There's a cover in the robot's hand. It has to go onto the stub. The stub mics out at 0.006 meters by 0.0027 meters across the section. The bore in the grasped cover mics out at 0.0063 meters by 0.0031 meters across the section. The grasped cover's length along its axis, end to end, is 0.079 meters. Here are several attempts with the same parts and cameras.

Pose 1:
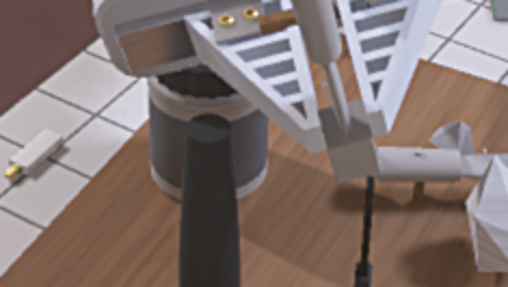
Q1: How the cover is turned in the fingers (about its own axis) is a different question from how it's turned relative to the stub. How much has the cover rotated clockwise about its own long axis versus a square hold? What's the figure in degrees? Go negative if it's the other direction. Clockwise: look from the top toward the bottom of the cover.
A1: 0.0
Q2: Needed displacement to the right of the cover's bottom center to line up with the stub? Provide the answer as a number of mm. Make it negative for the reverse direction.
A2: +5.5
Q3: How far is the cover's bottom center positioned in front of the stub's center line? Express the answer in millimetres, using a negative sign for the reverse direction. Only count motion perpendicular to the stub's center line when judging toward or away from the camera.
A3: -0.9
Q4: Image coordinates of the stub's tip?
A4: [370, 181]
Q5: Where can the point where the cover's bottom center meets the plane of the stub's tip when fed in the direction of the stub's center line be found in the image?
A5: [353, 178]

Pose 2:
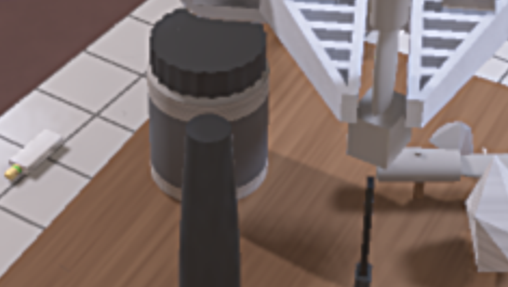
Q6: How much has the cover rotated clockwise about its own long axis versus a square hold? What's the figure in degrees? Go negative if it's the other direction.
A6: +24.7
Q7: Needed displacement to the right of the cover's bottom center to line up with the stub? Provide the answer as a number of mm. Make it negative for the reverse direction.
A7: -1.6
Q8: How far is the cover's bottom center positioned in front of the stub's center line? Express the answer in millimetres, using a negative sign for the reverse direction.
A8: 0.0
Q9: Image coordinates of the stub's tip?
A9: [370, 181]
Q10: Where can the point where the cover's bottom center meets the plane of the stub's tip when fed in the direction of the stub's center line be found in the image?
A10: [375, 182]

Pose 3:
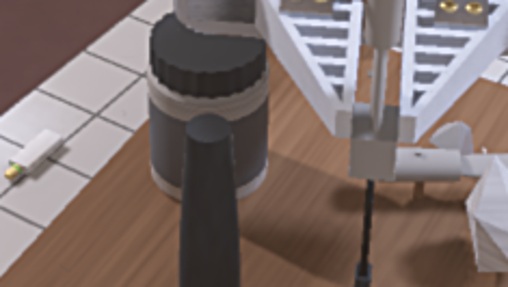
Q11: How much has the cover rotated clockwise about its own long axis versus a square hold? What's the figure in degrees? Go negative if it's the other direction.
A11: 0.0
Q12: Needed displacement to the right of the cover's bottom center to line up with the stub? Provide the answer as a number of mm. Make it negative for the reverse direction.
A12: 0.0
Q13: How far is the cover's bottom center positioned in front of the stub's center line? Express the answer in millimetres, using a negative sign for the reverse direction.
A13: 0.0
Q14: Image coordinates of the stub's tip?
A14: [370, 181]
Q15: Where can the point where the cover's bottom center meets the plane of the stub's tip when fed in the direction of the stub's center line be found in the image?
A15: [370, 181]

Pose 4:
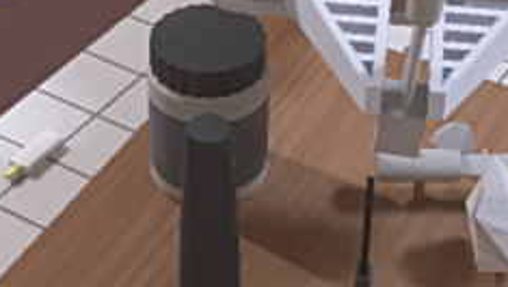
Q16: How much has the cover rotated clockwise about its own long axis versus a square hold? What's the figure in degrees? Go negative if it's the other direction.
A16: 0.0
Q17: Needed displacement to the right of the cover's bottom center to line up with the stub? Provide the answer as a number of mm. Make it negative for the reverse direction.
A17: -6.9
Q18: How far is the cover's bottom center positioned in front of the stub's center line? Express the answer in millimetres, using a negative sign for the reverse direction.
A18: -7.3
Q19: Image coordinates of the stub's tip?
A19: [370, 181]
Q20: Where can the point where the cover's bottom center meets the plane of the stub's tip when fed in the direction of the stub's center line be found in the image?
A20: [393, 168]

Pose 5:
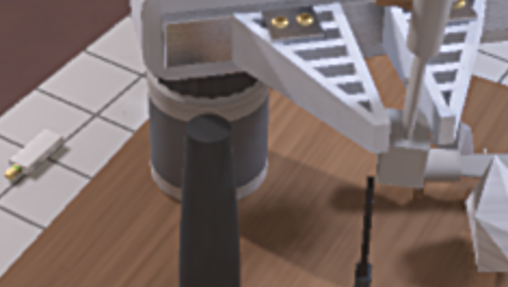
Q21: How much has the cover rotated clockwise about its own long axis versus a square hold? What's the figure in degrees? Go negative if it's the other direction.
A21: +17.4
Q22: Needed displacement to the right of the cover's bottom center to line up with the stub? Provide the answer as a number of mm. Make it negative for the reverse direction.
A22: -8.5
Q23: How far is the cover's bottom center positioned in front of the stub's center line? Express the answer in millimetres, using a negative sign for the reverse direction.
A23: +0.2
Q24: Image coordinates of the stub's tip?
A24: [370, 181]
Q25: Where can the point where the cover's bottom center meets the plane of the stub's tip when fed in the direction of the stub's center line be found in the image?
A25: [397, 184]

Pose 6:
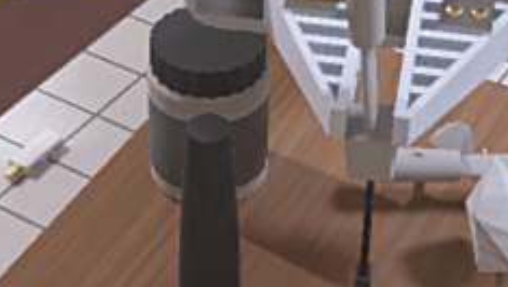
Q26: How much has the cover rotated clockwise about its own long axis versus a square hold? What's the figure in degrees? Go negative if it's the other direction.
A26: 0.0
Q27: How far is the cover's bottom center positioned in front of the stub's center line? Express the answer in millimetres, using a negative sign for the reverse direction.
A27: +1.3
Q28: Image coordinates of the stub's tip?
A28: [370, 181]
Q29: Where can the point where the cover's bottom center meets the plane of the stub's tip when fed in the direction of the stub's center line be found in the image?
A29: [370, 184]

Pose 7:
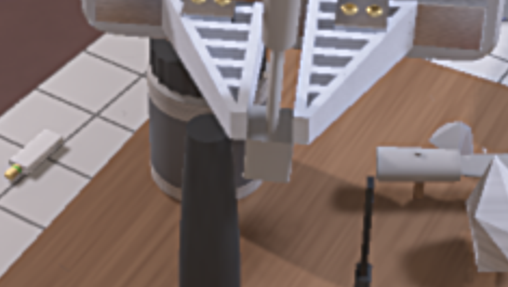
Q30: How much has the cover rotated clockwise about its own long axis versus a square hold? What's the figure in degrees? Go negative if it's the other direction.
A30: -0.5
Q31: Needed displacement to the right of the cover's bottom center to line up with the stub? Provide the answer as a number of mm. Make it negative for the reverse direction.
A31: +32.2
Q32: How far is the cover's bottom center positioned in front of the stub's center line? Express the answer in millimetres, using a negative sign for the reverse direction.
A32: -2.3
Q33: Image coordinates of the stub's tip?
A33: [370, 181]
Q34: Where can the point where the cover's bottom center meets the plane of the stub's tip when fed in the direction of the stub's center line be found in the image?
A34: [268, 171]

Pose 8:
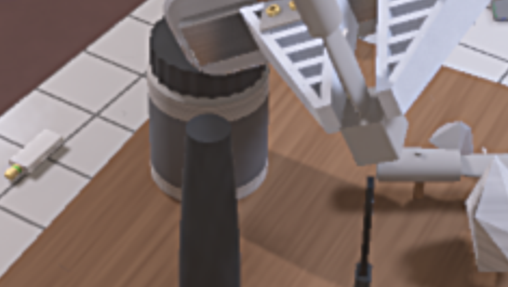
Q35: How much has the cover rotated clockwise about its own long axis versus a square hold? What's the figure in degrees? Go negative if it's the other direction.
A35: +7.4
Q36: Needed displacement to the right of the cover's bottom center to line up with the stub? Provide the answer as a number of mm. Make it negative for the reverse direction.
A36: -2.8
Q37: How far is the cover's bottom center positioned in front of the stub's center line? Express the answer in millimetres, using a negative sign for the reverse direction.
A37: -0.6
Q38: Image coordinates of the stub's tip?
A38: [370, 181]
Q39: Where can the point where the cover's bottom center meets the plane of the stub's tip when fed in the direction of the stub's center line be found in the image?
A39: [379, 181]
